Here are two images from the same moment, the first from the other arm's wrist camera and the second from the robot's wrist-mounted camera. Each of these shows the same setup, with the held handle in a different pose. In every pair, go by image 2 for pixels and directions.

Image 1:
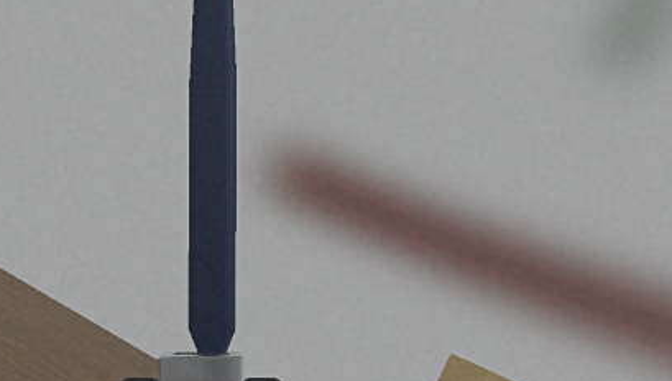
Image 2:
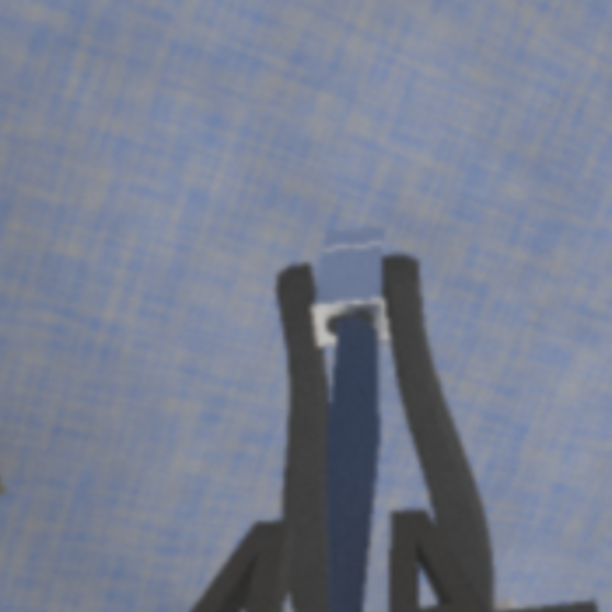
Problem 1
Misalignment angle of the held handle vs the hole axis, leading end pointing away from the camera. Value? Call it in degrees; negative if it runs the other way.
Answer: -0.8
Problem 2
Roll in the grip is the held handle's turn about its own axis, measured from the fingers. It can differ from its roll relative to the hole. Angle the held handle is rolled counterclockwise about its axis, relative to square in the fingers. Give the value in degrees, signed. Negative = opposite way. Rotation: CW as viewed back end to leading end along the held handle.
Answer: -26.2
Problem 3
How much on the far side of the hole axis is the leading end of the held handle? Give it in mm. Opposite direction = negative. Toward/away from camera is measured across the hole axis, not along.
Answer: -0.3
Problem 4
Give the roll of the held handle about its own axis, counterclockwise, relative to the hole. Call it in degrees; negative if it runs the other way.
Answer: -26.2
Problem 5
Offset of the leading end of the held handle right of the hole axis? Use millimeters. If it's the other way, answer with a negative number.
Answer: 1.8

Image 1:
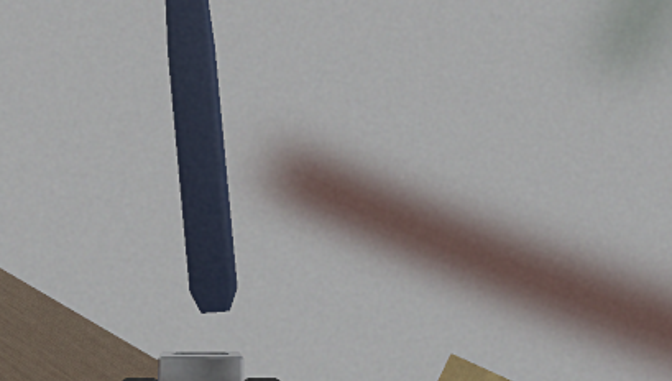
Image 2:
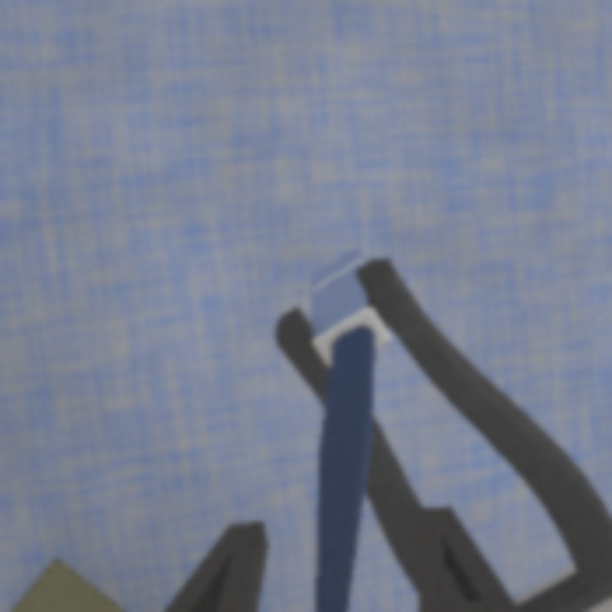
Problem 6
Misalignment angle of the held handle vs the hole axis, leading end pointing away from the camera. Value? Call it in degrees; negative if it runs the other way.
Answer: -2.2
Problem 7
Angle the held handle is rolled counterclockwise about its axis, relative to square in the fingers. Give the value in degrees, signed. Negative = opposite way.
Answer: 12.7
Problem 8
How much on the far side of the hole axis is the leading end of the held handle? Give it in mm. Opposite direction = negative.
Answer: -4.3
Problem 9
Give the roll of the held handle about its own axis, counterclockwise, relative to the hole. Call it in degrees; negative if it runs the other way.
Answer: -13.2
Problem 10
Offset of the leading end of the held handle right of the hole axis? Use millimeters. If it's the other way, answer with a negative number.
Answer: 0.9
